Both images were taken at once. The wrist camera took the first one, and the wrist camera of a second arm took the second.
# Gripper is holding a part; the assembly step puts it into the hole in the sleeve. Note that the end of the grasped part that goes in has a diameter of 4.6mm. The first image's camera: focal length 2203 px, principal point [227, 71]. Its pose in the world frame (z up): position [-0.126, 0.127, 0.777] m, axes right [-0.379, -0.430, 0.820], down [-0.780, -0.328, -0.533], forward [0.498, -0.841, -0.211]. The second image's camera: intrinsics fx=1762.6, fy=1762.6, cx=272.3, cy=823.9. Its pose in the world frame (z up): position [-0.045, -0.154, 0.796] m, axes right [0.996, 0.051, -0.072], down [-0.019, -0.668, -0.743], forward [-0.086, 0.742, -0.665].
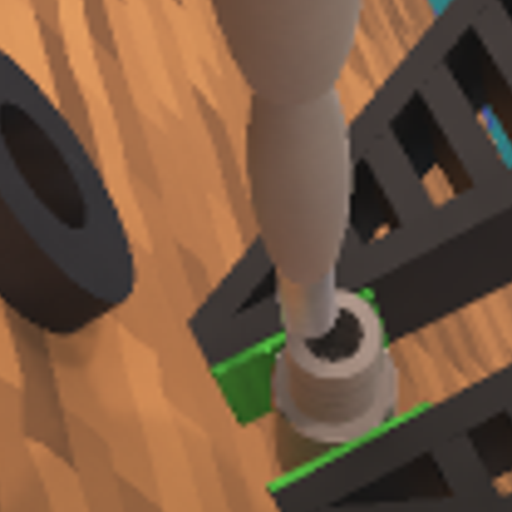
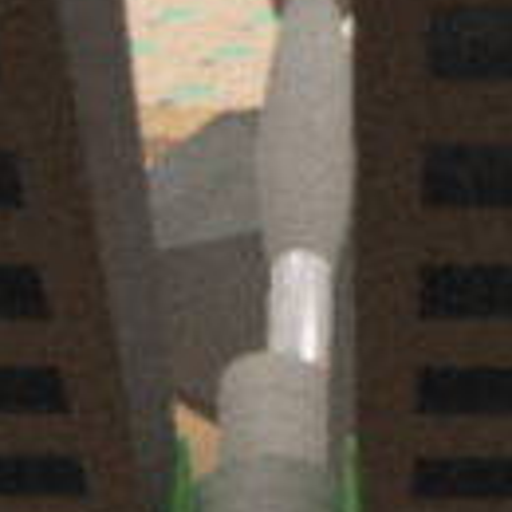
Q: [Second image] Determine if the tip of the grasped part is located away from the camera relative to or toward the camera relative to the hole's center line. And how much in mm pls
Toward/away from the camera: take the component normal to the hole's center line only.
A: away, 1 mm
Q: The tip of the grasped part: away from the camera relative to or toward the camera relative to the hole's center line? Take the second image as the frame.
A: away
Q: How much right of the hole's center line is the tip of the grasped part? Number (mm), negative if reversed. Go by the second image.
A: 2
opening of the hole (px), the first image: [333, 333]
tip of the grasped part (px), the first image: [308, 314]
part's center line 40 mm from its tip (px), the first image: [290, 47]
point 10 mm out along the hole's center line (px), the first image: [332, 279]
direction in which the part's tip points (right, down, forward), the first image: [0.06, 0.53, 0.84]
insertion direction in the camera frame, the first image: [0.05, 0.52, 0.85]
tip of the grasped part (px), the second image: [297, 377]
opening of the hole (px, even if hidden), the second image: [273, 386]
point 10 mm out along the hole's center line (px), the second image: [276, 277]
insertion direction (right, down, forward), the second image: [-0.02, 0.92, -0.39]
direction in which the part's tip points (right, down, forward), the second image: [-0.04, 0.92, -0.40]
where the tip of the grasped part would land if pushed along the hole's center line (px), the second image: [297, 397]
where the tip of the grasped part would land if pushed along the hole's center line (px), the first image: [309, 323]
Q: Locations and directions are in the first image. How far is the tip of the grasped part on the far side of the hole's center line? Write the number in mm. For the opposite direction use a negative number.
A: 1
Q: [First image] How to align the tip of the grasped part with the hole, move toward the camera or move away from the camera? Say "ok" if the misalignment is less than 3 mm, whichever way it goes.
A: ok
